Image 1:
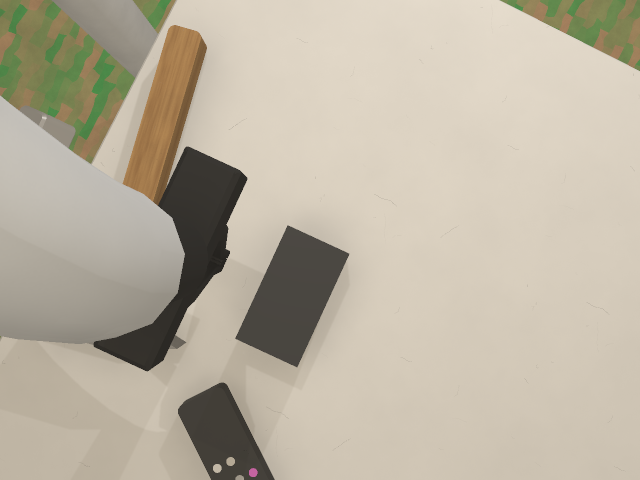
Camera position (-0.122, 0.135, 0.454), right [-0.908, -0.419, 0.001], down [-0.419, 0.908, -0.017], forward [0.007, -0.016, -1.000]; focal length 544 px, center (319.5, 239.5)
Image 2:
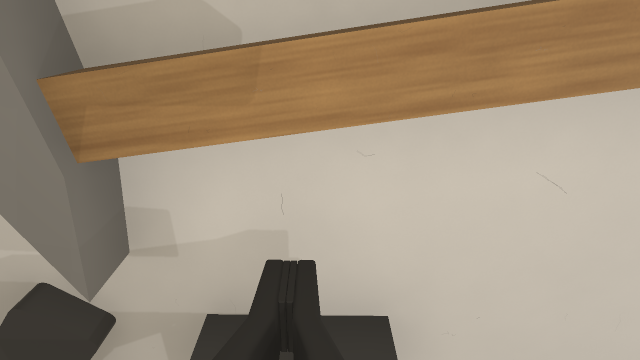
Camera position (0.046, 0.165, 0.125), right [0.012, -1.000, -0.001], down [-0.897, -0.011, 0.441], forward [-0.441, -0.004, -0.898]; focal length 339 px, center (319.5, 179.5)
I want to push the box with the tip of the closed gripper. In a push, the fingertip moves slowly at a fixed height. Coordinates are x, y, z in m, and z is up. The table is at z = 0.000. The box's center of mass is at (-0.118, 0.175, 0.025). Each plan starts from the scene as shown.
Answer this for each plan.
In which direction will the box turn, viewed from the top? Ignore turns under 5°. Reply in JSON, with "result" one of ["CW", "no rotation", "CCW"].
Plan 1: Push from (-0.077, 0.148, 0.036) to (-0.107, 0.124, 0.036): {"result": "CW"}
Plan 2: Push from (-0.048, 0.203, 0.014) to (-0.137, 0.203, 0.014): {"result": "CCW"}
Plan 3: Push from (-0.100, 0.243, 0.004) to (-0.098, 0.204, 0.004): {"result": "CW"}
